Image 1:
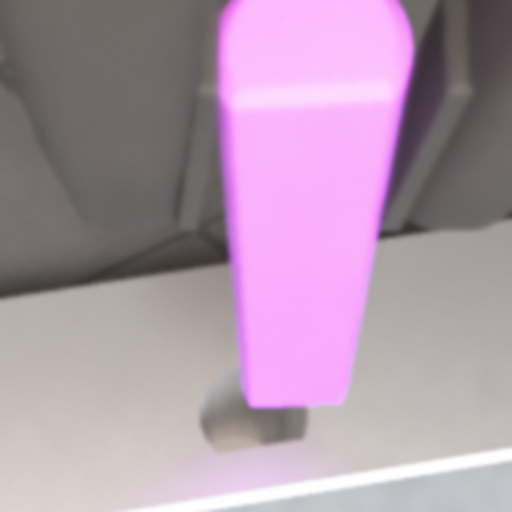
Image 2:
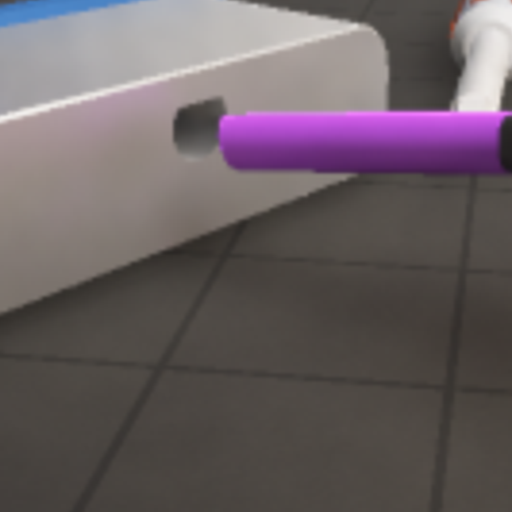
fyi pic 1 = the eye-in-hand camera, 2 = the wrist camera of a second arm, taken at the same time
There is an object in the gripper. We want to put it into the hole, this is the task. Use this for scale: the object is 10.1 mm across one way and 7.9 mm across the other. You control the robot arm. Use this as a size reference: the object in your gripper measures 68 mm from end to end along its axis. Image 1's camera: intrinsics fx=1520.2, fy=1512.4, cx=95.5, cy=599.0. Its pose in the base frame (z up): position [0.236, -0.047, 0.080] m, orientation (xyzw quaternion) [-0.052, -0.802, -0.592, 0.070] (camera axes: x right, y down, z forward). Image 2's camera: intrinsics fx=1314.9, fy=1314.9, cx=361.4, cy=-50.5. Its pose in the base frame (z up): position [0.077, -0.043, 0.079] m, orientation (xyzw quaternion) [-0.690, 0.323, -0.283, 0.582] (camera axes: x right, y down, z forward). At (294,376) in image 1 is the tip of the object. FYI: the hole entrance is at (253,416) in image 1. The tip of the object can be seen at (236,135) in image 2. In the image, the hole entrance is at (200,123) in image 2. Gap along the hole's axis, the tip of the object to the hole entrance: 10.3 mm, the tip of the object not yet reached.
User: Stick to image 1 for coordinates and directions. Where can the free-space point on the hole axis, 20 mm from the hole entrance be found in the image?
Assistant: (276,324)
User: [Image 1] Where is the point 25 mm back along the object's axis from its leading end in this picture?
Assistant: (298,298)
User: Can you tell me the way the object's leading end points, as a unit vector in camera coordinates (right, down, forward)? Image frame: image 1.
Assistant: [0.12, 0.10, 0.99]
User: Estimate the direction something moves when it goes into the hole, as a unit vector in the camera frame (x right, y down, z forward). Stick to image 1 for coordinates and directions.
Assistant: [0.00, 0.29, 0.96]
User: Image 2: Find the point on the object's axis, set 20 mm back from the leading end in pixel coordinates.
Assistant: (355,135)
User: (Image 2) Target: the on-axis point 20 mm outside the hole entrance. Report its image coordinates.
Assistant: (299,151)
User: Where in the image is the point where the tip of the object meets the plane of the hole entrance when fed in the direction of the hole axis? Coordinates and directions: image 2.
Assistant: (186,121)
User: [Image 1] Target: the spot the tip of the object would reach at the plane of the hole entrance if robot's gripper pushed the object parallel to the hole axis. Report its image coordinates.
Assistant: (281,420)
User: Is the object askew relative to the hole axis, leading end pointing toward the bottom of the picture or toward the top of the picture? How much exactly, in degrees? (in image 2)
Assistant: 12° down
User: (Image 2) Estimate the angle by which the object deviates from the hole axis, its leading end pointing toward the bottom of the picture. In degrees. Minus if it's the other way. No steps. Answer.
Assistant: 12
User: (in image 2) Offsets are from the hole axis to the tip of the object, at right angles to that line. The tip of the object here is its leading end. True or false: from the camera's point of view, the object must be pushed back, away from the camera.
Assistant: True
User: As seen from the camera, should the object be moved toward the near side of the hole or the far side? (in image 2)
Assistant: far
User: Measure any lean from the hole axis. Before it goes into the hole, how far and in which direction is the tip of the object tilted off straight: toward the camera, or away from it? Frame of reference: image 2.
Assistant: 4° toward the camera
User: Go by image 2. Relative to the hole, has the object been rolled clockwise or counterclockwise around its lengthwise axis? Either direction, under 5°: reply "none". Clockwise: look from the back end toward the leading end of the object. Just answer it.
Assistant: Clockwise
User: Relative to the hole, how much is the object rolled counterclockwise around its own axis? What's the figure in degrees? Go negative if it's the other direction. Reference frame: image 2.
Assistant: -10
